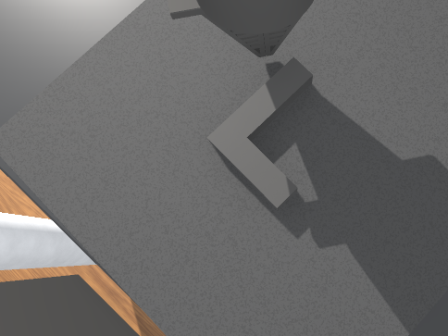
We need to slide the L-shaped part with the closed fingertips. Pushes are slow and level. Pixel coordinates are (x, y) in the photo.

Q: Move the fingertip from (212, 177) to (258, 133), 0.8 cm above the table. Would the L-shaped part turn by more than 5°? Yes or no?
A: No
